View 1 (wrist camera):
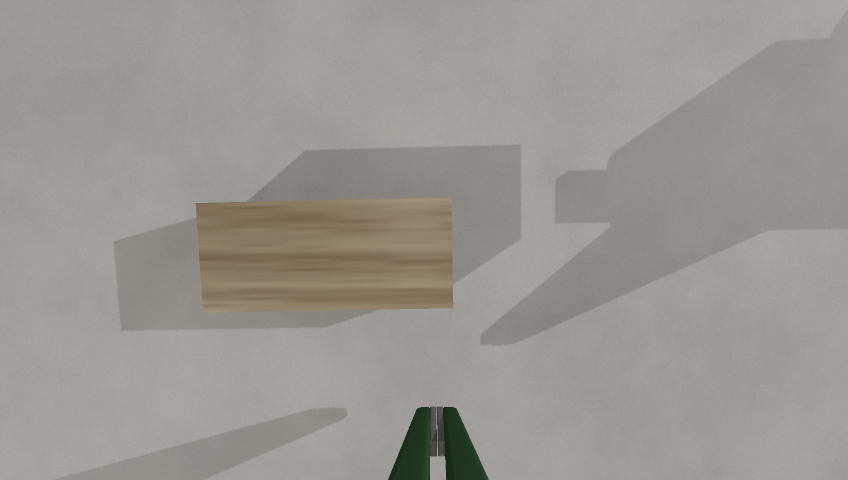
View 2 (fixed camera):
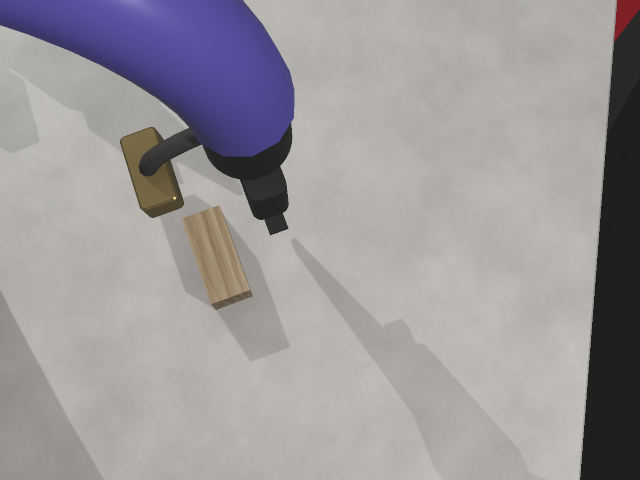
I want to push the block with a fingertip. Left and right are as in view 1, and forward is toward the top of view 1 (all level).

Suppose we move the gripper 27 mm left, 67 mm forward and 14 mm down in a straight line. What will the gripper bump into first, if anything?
The block
